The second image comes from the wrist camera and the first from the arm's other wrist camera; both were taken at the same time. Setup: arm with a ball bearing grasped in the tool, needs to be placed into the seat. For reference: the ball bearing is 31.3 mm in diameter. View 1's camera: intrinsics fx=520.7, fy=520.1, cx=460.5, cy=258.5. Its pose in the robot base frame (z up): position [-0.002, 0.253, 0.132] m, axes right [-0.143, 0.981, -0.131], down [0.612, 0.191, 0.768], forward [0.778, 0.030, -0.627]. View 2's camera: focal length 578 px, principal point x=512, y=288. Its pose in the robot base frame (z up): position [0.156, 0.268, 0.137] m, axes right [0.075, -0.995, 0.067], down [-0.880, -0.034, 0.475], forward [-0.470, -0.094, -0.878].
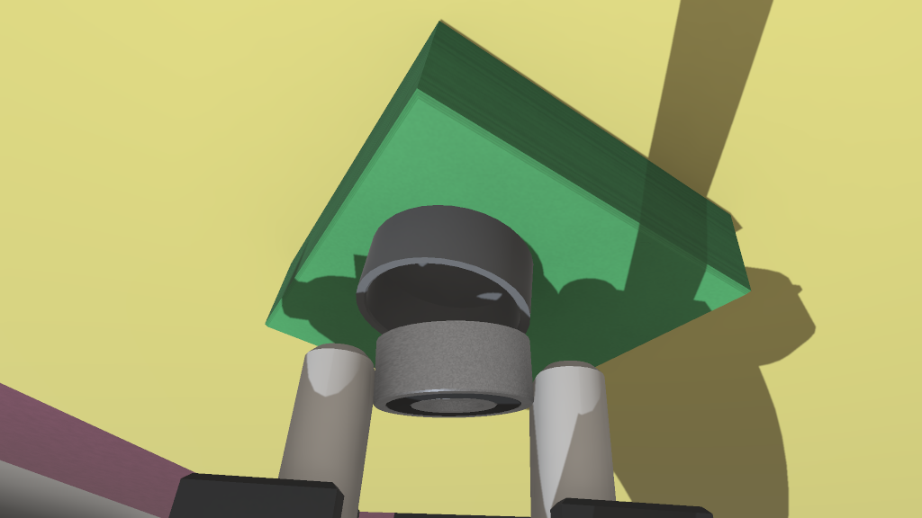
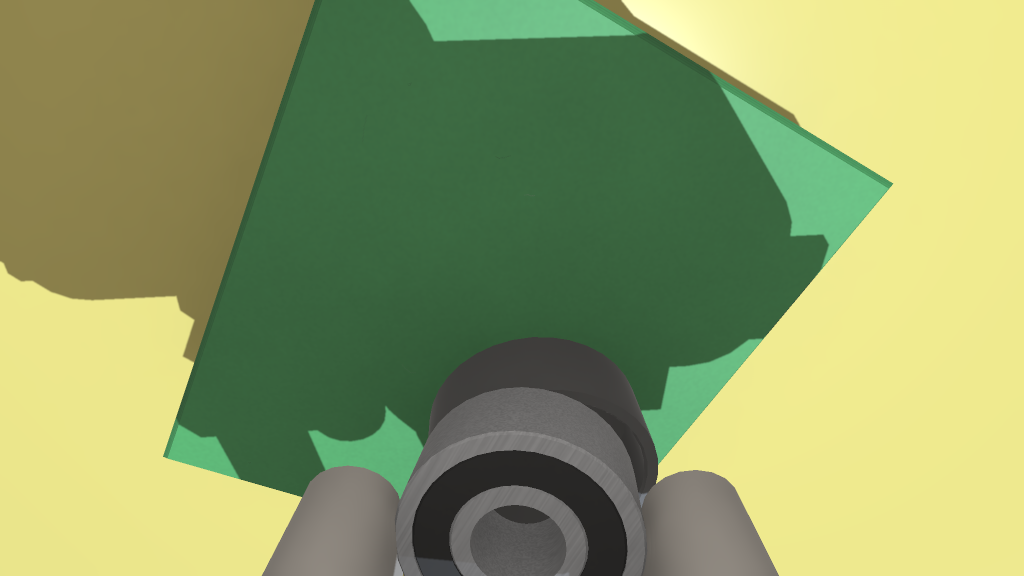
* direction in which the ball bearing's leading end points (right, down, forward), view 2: [0.09, -0.25, 0.96]
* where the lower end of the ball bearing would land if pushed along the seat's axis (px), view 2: x=522, y=464
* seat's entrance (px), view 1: x=442, y=313
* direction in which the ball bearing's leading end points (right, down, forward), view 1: [-0.01, -0.91, 0.42]
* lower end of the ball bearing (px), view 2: x=524, y=488
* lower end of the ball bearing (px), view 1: x=453, y=344
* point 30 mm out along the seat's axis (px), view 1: x=415, y=461
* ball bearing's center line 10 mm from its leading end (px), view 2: x=519, y=534
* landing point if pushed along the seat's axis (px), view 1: x=456, y=326

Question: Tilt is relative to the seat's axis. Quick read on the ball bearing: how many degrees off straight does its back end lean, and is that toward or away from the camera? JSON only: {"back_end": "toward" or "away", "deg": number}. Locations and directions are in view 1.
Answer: {"back_end": "away", "deg": 13.4}
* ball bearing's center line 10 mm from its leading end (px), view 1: x=453, y=393

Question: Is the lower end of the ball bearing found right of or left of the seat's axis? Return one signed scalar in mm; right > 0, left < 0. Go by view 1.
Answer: +3.3

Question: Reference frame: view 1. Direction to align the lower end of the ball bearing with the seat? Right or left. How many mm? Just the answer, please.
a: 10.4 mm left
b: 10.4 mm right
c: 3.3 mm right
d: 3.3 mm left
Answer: d
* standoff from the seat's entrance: 4.5 mm
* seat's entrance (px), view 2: x=542, y=483

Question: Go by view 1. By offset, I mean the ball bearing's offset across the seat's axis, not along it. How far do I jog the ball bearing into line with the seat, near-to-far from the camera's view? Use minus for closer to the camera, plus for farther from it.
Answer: -3.9 mm

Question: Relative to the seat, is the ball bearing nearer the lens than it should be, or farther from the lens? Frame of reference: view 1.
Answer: Farther

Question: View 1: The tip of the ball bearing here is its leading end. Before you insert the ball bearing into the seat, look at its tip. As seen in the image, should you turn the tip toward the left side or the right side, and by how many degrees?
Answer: The right side, 9.5 degrees

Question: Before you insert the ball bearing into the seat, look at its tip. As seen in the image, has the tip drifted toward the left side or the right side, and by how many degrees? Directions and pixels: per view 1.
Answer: The left side, 9.5 degrees
